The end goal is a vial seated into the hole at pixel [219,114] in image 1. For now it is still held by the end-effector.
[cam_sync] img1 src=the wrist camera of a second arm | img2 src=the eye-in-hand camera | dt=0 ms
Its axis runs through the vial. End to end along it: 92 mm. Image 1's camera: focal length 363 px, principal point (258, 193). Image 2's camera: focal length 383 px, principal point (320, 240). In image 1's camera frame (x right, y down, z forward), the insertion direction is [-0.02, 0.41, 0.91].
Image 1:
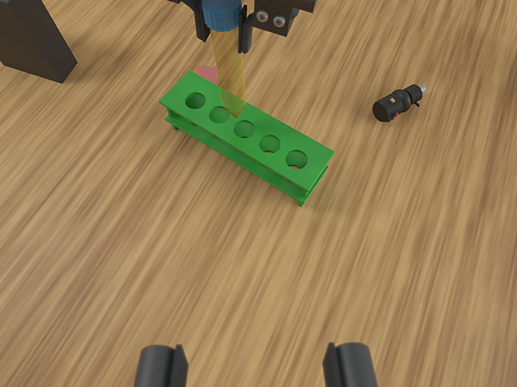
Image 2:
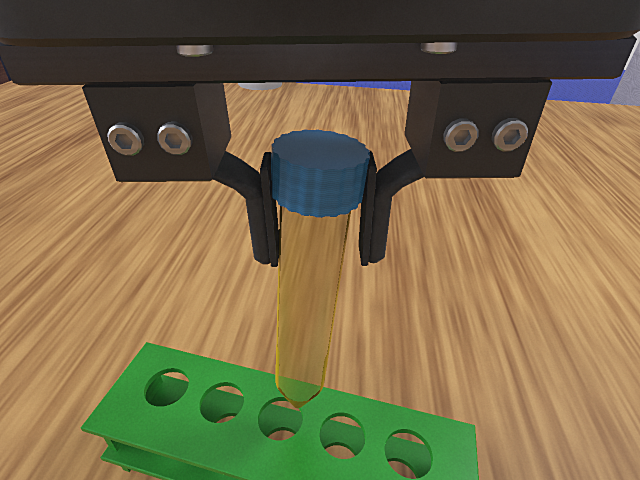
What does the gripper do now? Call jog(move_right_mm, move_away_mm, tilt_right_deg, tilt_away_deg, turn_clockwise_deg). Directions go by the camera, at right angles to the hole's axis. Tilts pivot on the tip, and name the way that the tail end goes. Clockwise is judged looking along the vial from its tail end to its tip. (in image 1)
jog(-12.3, 11.0, 3, -1, 0)
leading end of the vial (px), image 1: (236, 115)
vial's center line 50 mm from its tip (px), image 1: (229, 64)
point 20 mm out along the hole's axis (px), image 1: (217, 97)
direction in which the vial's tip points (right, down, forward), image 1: [0.02, 0.42, 0.91]
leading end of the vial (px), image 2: (297, 402)
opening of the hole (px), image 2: (342, 434)
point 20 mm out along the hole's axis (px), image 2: (347, 403)
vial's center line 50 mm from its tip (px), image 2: (307, 298)
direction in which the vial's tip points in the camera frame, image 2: [-0.08, 0.80, 0.59]
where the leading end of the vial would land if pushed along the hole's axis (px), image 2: (297, 420)
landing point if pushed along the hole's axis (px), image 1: (236, 125)
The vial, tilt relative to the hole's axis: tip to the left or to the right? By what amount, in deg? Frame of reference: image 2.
left, 3 deg
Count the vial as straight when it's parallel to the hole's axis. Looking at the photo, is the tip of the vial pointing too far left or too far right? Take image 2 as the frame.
It's pointing too far left.
